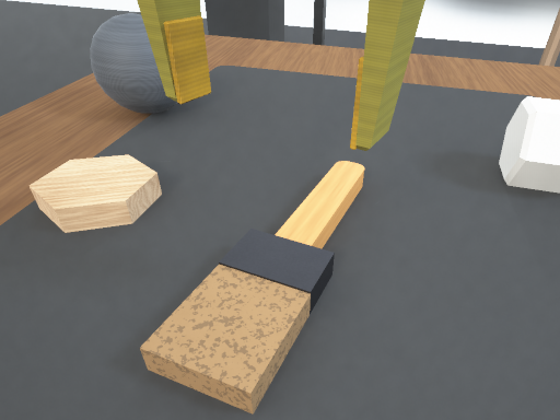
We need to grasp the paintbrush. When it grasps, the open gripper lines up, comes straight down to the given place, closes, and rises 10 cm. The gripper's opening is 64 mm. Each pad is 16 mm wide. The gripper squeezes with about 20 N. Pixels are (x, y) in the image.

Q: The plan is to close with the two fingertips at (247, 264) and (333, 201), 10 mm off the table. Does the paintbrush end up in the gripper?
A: No
